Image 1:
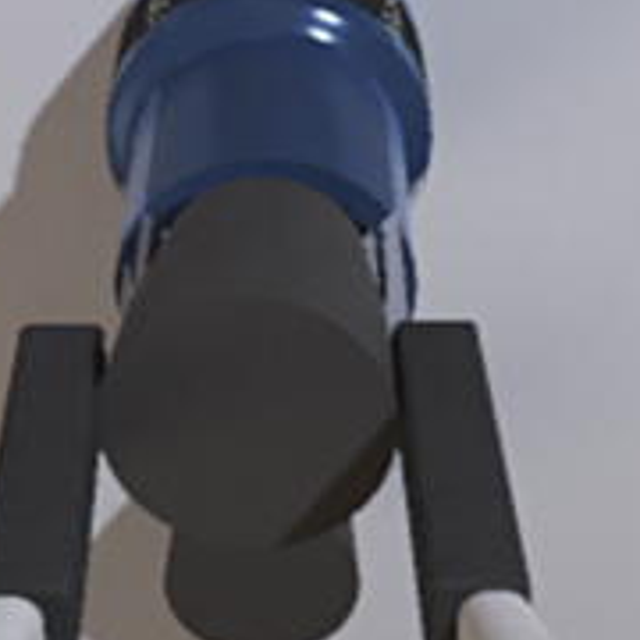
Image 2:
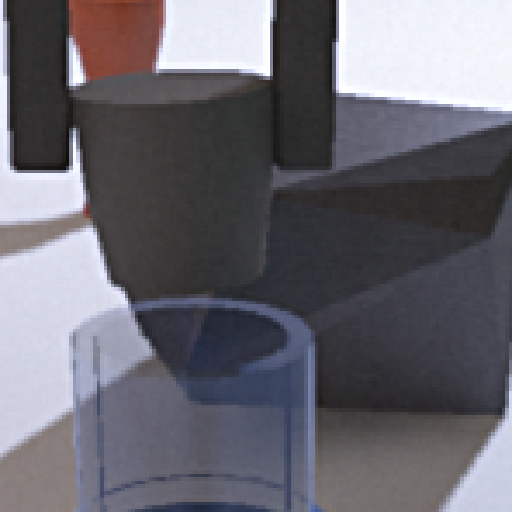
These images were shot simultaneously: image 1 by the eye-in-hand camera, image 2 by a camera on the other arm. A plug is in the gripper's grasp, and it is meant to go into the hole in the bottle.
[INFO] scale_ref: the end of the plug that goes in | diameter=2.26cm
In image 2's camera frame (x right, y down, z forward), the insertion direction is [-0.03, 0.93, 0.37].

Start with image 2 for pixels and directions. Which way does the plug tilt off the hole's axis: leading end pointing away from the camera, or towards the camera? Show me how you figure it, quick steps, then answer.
If it were straight, the plug would be seen about 72° from end-on
It's seen about 75° from end-on
Its rear end leans 75 - 72 = 3° away from the camera, so its leading end points towards the camera
Answer: Towards
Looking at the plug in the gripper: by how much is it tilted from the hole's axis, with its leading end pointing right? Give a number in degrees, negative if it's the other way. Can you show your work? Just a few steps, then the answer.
Leading end at (186, 273)
20 mm back along its center line: (172, 110)
If it were straight, that would be at (182, 111)
The difference has a component of 10.1 px left
At about 8.56 px/mm, that's 10.1 / 8.56 = 1.2 mm
Its rear end leans asin(1.2 / 20) = 3° that way, so its leading end points right
Answer: 3
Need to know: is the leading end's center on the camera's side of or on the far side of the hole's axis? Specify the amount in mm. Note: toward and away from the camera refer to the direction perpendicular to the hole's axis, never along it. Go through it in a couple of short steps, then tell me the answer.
Image 2: leading end at (186, 273), hole at (192, 336)
Image 1: leading end at (265, 268), hole at (265, 288)
Let g be the gap along the axis, d the offset away from image 2's camera, and s the offset to the right in image 2
s ≈ -0.7 mm
In image 2 it looks 7.6 mm out along the axis: 0.94 g + 0.34 d = 7.6
In image 1 it looks -1.8 mm out along the axis: 0.58 g - 0.81 d + 0.08 s = -1.8
Solving: g = 5.8 mm, d = 6.3 mm
Answer: Far side, 6.3 mm
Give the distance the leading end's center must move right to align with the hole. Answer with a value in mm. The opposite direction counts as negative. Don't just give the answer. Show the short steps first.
Leading end at (186, 273), hole at (192, 336)
Gap along the axis ≈ 5.9 mm
Pushed straight in, it lands at (187, 319)
Its miss has a component of 5.5 px left
Scale that way ≈ 8.3 px/mm
Offset = 5.5 / 8.3 = 0.7 mm
Answer: 0.7
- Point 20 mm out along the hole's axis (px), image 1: (263, 427)
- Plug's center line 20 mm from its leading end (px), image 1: (249, 402)
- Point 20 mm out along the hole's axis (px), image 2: (189, 173)
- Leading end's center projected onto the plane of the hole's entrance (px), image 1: (266, 232)
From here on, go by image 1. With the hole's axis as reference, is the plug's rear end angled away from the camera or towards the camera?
Towards
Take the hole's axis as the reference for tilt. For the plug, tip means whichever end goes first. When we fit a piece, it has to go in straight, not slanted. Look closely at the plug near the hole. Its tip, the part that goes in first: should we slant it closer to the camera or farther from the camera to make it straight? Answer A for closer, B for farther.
A
